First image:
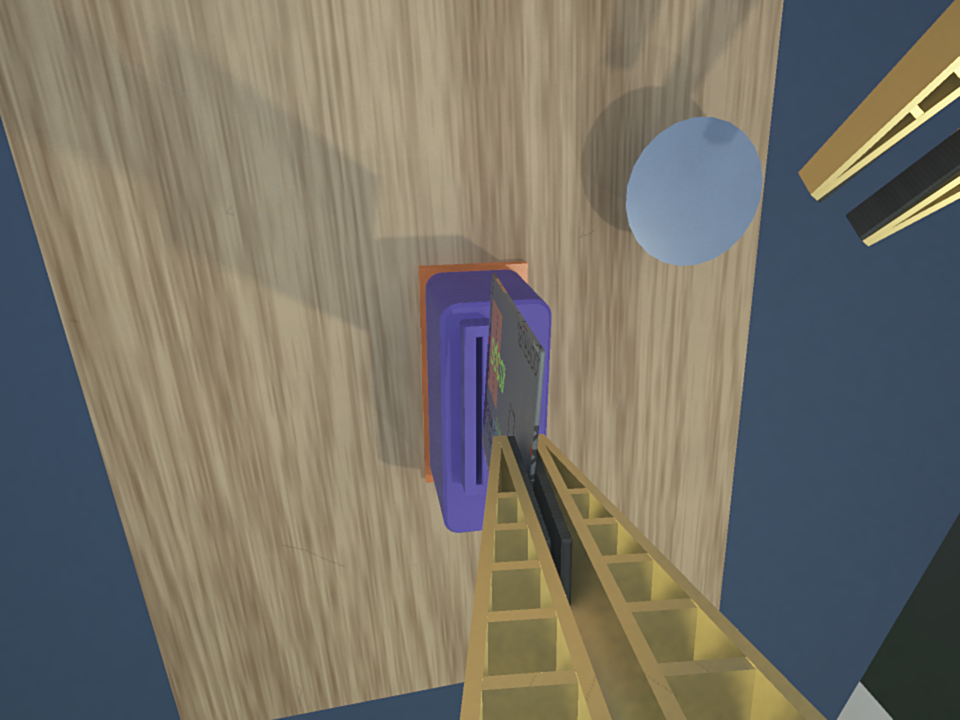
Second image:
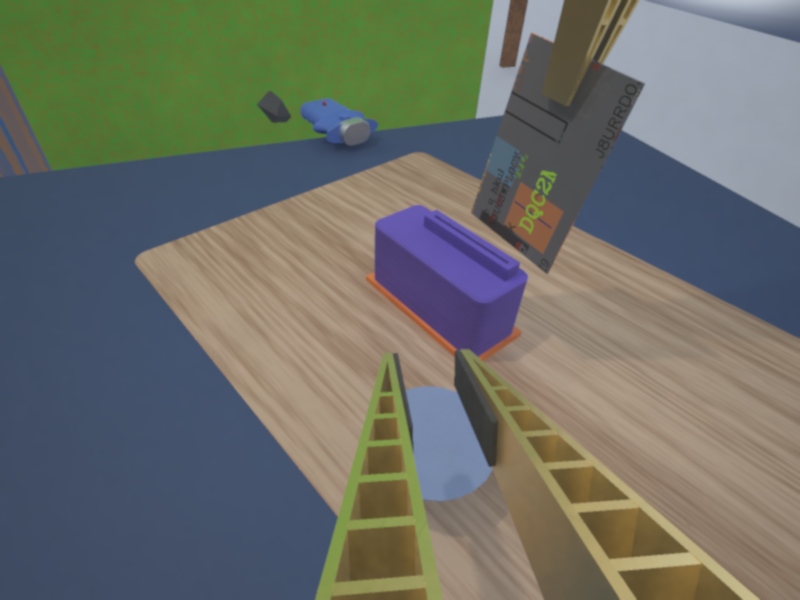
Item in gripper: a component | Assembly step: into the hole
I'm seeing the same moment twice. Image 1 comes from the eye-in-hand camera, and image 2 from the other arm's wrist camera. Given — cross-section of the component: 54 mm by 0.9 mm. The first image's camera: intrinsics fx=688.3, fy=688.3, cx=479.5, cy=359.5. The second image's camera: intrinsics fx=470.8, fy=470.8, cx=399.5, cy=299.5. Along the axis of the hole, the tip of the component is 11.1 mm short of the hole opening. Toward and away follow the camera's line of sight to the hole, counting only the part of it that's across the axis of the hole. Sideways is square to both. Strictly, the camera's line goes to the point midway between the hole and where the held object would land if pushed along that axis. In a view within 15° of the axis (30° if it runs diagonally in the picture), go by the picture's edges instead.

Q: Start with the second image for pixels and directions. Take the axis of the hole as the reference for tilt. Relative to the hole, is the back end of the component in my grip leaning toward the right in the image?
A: Yes
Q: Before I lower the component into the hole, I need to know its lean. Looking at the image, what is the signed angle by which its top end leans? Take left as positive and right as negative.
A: -8°
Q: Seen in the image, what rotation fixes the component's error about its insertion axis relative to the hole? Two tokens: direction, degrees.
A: anticlockwise 4
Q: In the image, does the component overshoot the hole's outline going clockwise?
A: Yes.
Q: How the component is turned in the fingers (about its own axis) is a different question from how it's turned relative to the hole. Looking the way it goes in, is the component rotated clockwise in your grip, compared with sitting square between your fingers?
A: Yes
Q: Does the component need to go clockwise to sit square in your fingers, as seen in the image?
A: No
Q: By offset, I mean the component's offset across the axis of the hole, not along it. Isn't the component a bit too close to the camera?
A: Yes
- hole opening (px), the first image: (479, 414)
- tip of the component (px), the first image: (488, 360)
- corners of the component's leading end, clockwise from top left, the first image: (491, 277), (494, 278), (484, 436), (481, 436)
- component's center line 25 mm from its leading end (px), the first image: (496, 385)
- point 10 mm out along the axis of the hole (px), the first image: (485, 428)
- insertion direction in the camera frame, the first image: [-0.19, -0.37, 0.91]
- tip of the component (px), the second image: (506, 241)
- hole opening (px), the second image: (469, 237)
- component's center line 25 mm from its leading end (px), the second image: (525, 197)
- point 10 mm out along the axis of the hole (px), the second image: (472, 221)
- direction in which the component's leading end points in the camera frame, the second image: [-0.18, 0.73, 0.66]
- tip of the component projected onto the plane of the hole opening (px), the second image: (502, 259)
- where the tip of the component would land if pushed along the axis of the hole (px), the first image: (481, 347)
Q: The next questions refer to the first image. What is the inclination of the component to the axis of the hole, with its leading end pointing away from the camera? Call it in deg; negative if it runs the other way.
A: +7
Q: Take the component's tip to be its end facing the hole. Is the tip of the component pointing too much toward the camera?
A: No
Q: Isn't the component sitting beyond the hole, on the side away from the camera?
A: No
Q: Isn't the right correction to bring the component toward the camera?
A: No
